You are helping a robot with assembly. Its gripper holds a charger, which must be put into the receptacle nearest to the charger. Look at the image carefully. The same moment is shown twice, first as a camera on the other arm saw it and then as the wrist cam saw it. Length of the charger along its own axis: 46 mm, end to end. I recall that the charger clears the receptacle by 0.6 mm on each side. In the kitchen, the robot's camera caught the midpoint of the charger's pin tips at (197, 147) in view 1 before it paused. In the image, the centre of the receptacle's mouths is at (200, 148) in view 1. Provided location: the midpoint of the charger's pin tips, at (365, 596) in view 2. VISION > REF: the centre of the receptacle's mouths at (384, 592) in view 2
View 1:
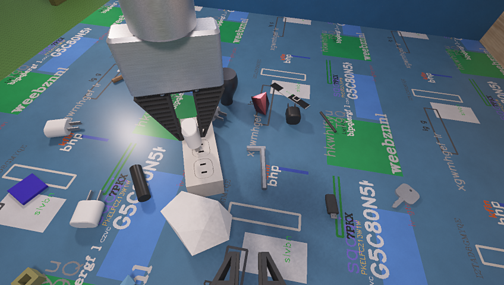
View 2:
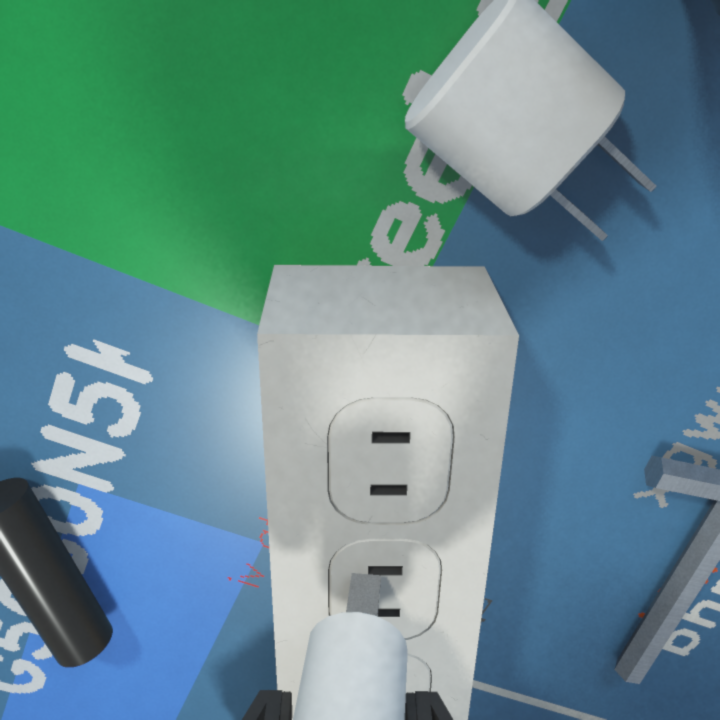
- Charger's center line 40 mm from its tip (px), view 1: (189, 129)
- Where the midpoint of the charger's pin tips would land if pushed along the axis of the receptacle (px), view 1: (197, 148)
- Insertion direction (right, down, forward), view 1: [-0.05, 0.63, 0.78]

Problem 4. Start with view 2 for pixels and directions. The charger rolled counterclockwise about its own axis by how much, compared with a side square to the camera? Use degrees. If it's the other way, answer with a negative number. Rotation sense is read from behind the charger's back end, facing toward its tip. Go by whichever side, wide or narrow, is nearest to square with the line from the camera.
+4

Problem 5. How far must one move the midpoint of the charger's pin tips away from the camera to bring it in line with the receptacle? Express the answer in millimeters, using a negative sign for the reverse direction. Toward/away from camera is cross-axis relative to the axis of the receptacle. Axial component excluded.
+0.4

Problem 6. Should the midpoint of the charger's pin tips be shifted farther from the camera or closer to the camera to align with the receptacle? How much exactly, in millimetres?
Farther, 0.4 mm
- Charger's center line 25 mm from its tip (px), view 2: (353, 697)
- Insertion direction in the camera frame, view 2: [-0.02, -0.47, 0.88]
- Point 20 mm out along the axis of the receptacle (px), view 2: (389, 668)
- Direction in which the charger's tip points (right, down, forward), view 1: [0.07, 0.60, 0.80]

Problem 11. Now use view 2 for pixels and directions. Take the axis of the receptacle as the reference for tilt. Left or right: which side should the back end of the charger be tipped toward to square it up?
Right

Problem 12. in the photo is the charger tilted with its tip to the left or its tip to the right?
right
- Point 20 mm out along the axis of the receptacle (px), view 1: (199, 139)
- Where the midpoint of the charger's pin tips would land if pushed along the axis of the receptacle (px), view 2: (365, 591)

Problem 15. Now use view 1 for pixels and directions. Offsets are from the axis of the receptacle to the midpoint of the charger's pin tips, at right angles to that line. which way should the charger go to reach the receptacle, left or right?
right
